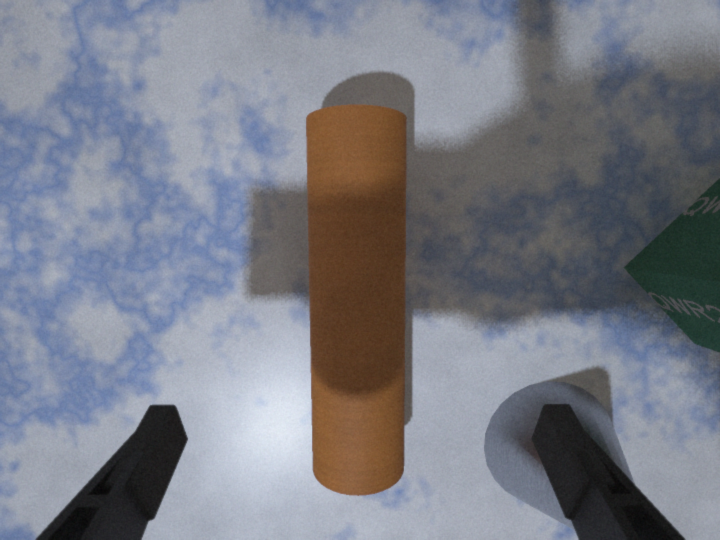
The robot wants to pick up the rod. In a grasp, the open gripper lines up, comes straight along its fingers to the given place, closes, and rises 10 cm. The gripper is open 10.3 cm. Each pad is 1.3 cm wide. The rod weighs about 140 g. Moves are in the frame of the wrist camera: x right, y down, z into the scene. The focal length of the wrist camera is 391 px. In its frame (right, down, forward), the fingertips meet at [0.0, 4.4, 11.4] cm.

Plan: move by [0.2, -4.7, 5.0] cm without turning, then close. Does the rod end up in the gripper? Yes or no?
Yes
